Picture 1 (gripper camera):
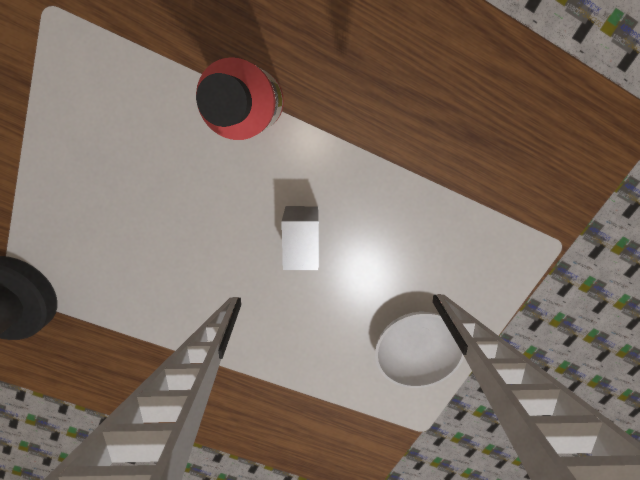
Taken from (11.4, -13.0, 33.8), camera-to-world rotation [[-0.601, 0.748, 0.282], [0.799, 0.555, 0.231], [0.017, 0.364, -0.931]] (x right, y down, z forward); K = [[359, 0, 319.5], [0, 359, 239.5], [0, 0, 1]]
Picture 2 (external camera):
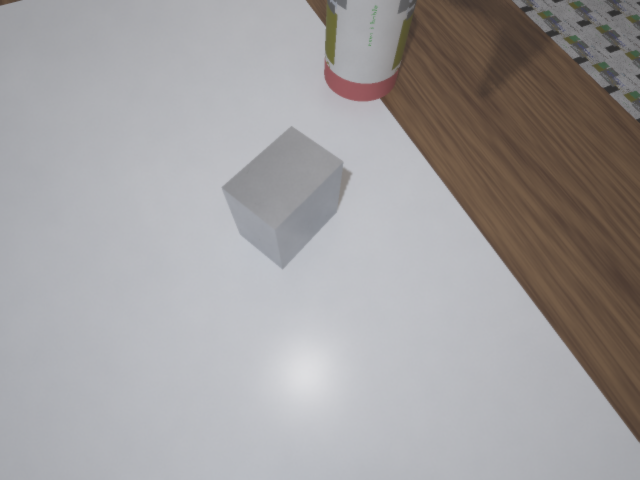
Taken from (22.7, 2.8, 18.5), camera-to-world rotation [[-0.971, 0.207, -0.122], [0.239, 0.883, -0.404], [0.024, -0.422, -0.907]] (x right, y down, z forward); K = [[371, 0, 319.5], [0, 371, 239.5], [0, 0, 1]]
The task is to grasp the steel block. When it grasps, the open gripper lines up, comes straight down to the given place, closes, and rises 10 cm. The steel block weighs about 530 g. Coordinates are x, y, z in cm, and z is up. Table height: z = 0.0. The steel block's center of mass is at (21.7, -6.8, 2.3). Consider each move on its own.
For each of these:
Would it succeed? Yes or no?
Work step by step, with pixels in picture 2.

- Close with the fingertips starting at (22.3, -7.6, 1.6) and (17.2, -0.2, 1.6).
Open fingertips: (272, 198) and (410, 312)
Their height above the table: 1.6 cm
Way in: a finger hits the steel block at (263, 165).
Answer: No

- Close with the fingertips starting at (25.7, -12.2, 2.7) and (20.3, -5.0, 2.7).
Open fingertips: (192, 129) and (322, 224)
Their height above the table: 2.7 cm
Way in: clear.
The fingers overlap it by 2.0 cm from their tips.
Width at the pads: 3.1 cm
Once gripped, the pads press on it head-on.
Weight: about 530 g
Center of mass: (286, 201), 0.1 cm horizontally from the middle of where it's gripped
The pads can hold that.
Answer: Yes

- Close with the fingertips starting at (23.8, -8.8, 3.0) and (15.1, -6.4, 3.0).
Open fingertips: (236, 169) and (415, 176)
Their height above the table: 3.0 cm
Way in: clear.
The fingers overlap it by 1.7 cm from their tips.
They meet a corner or a slope.
That's too steep for friction to hold.
Answer: No

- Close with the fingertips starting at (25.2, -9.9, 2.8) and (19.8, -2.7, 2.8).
Open fingertips: (207, 160) and (345, 265)
Their height above the table: 2.8 cm
Way in: clear.
The fingers overlap it by 1.9 cm from their tips.
Width at the pads: 3.1 cm
Once gripped, the pads press on it head-on.
Weight: about 530 g
Center of mass: (286, 201), 1.0 cm horizontally from the middle of where it's gripped
The pads can hold that.
Answer: Yes

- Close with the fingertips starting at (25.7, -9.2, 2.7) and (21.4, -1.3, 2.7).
Open fingertips: (198, 174) and (318, 303)
Their height above the table: 2.7 cm
Way in: clear.
The fingers overlap it by 2.0 cm from their tips.
They meet a corner or a slope.
That's too steep for friction to hold.
Answer: No

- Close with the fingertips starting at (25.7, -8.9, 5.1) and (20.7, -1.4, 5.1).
Open fingertips: (185, 147) and (337, 279)
Their height above the table: 5.1 cm
Way in: clear.
Between the pads: nothing. They close 0.4 cm short of it.
Answer: No

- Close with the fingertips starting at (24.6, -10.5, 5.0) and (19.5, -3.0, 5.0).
Open fingertips: (205, 119) and (353, 236)
Their height above the table: 5.0 cm
Way in: clear.
Between the pads: nothing. They close 0.3 cm short of it.
Answer: No
